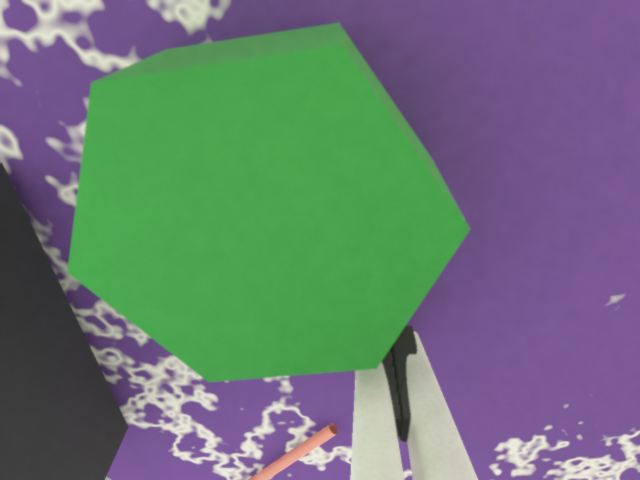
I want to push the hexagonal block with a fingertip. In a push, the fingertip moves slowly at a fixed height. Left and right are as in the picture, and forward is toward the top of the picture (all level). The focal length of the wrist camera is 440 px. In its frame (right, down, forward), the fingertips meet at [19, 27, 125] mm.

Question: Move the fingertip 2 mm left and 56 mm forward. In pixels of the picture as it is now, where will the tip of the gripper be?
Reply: [397, 146]

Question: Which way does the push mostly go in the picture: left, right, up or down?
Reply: up

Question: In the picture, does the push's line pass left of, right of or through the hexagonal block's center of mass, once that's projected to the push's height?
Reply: Right of it

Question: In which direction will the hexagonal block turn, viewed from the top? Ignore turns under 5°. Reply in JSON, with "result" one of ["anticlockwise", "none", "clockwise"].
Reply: {"result": "anticlockwise"}

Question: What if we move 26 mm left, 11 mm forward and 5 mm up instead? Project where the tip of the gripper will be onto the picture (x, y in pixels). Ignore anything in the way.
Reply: [291, 317]
